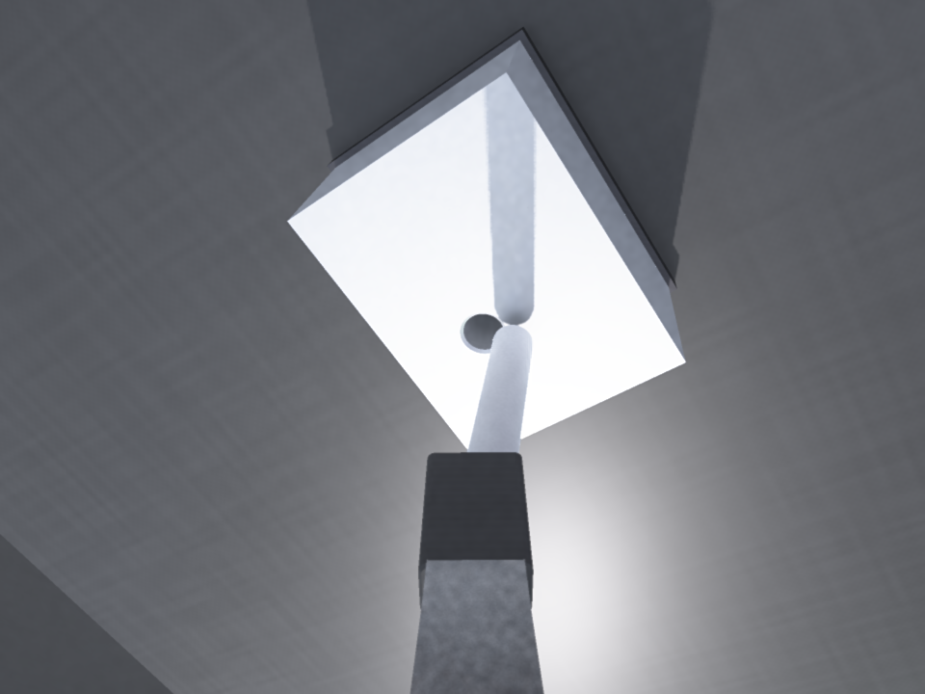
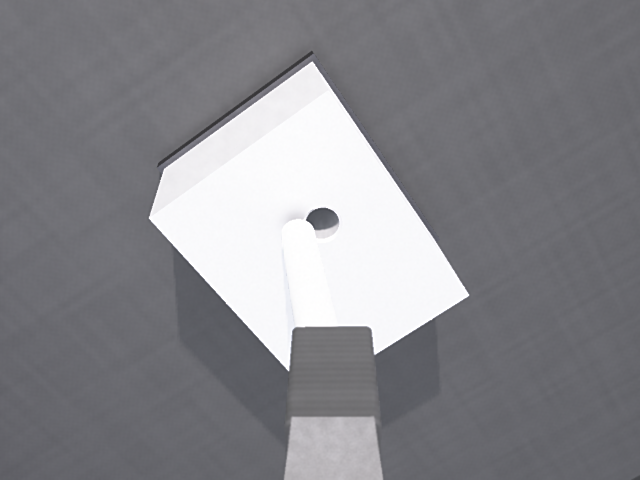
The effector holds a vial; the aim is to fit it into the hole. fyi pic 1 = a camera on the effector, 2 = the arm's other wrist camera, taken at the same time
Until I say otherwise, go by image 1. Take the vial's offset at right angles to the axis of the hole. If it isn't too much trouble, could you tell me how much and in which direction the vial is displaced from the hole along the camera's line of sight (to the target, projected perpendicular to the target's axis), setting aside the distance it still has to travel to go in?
1.8 mm toward the camera

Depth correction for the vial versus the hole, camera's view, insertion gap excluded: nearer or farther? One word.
farther

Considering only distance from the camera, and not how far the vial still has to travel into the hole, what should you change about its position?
Move it farther from the camera

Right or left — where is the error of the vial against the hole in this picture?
Right

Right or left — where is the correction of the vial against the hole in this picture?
Left

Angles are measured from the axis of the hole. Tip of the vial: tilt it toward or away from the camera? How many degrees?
Toward, 2°
